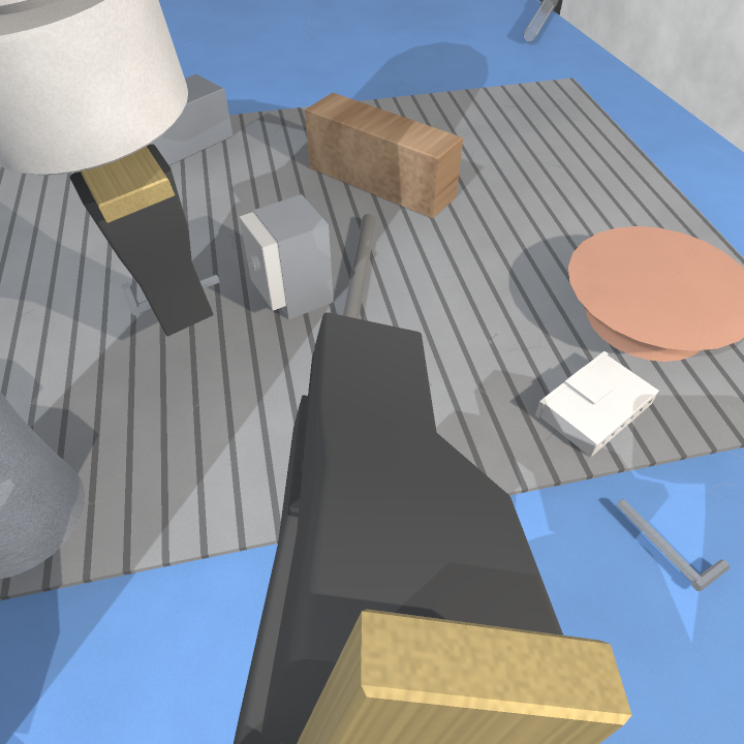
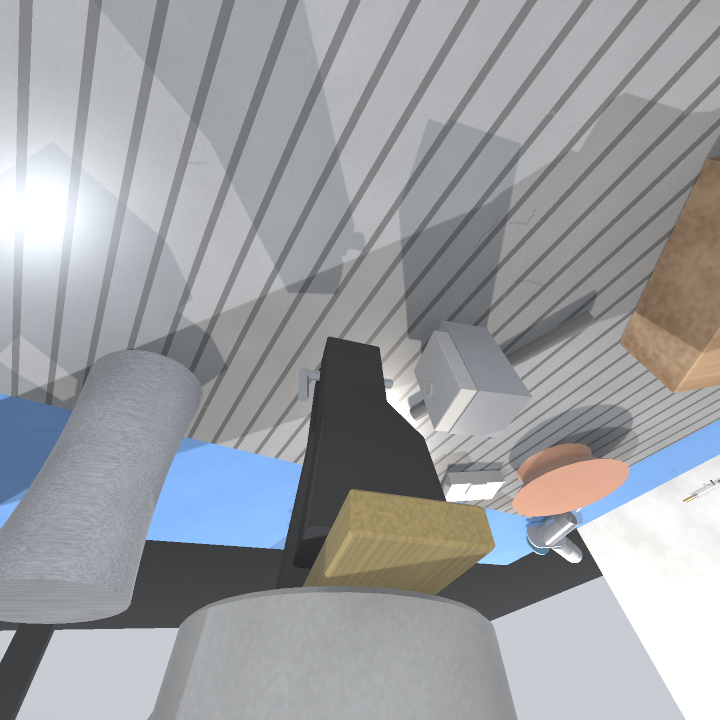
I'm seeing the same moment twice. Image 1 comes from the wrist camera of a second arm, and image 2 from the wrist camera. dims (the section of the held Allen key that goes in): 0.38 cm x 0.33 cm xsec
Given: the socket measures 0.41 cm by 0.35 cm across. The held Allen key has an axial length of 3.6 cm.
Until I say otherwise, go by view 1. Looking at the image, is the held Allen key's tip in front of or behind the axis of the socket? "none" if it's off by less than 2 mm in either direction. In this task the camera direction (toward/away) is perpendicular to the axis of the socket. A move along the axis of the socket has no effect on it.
none
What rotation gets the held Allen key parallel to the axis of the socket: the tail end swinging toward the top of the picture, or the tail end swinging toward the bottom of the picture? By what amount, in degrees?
Up, 1°
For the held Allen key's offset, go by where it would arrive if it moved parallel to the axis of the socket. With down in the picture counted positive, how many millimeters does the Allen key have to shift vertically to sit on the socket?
-1.0 mm
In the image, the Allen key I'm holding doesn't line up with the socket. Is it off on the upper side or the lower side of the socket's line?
lower
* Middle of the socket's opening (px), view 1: (251, 263)
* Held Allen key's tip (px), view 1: (218, 278)
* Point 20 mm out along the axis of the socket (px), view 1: (206, 279)
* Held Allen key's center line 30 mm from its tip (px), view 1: (146, 305)
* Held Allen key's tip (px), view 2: (391, 384)
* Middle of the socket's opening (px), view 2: (427, 389)
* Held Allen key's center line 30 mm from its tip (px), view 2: (316, 375)
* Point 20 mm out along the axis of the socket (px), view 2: (380, 384)
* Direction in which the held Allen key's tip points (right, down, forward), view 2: [0.96, 0.12, 0.23]
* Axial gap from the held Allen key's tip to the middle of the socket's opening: 15.2 mm
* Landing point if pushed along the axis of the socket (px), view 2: (426, 388)
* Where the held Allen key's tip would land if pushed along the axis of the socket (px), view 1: (252, 266)
